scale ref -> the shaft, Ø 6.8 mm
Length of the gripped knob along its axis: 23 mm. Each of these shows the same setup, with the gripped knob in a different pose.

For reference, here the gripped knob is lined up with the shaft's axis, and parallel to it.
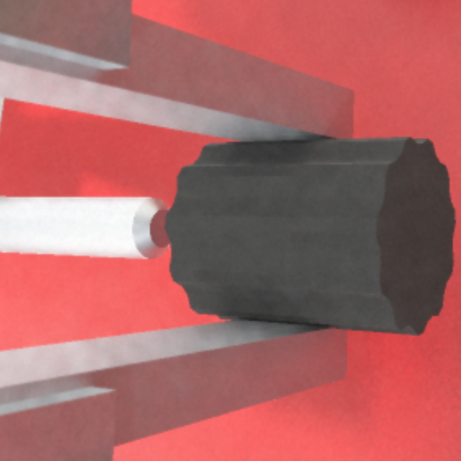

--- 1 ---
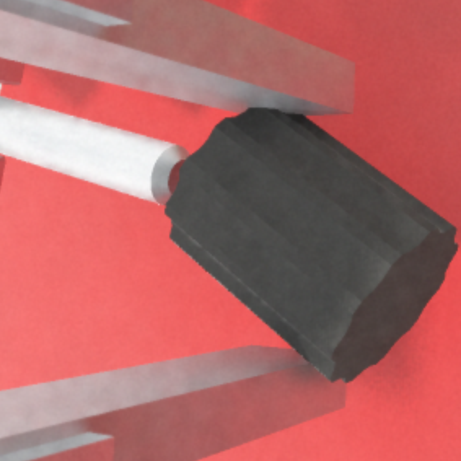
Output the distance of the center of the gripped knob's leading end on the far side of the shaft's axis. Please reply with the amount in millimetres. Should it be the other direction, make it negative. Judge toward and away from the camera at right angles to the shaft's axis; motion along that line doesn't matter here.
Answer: -0.4
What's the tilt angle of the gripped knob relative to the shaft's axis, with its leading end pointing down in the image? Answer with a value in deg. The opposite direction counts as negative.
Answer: -20
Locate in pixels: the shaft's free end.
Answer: (181, 178)
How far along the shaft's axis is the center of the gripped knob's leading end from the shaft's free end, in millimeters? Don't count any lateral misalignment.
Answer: 7.0 mm
